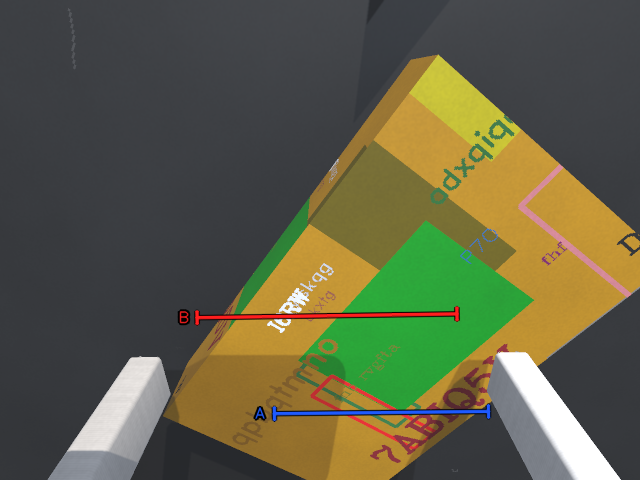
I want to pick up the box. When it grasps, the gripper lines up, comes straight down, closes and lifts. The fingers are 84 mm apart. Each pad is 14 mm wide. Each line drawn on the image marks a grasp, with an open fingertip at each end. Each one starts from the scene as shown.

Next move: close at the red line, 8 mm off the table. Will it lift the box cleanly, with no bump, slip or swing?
No.

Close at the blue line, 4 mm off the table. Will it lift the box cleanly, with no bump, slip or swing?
No.
